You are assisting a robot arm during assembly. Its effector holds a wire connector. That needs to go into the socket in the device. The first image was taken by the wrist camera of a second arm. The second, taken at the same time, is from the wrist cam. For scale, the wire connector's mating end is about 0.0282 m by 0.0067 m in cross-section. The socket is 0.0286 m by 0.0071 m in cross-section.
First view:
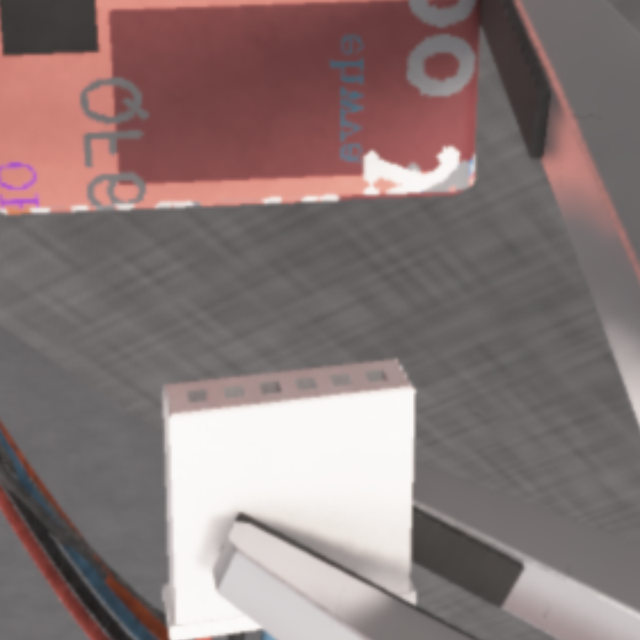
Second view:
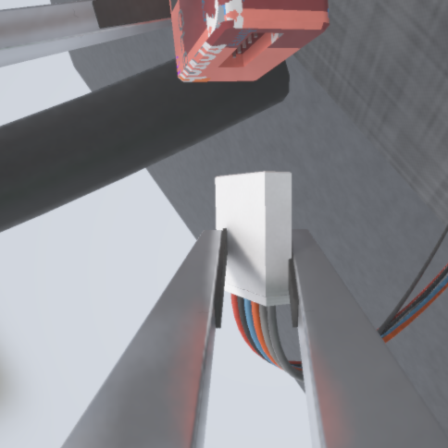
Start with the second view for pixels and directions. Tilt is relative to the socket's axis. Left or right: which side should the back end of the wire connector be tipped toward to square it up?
Right
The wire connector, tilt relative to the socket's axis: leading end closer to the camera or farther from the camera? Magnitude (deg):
1° farther
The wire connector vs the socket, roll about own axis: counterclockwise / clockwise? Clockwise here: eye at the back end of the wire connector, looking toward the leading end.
clockwise
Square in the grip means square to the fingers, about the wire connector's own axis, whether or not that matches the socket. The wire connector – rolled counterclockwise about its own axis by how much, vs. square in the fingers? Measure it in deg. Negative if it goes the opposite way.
-26
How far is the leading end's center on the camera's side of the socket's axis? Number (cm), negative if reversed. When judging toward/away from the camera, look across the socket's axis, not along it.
-0.01
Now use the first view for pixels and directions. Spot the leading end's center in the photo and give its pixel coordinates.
(288, 385)
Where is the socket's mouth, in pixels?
(291, 158)
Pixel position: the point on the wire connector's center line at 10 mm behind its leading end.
(288, 461)
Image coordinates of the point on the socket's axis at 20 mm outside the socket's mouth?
(292, 314)
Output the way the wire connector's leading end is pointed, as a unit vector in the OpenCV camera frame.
[-0.01, -0.96, -0.27]
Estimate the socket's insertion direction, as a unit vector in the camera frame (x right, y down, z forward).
[-0.02, -0.94, -0.35]
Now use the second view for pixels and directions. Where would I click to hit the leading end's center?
(250, 174)
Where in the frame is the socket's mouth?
(247, 51)
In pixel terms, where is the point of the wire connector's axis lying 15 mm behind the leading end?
(250, 236)
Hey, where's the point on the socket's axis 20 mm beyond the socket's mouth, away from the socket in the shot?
(255, 139)
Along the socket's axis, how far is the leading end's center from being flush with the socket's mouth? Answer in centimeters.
2.82 cm
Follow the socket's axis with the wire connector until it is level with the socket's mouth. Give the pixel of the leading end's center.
(238, 52)
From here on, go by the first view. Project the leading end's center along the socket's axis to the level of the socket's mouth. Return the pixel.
(285, 166)
